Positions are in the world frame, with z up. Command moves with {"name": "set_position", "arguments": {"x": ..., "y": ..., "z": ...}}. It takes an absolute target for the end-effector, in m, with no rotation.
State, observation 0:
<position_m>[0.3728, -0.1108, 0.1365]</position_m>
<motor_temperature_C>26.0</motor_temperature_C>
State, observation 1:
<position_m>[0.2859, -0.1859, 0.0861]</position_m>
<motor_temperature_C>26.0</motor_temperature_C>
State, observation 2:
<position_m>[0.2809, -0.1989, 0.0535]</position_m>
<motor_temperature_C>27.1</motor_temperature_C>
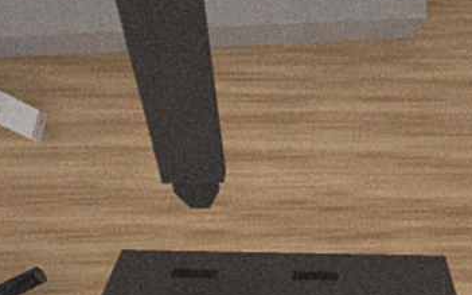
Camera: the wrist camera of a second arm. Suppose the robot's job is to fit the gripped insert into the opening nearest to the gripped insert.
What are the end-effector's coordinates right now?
[0.2809, -0.1989, 0.0535]
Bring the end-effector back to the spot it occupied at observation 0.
{"name": "set_position", "arguments": {"x": 0.3728, "y": -0.1108, "z": 0.1365}}
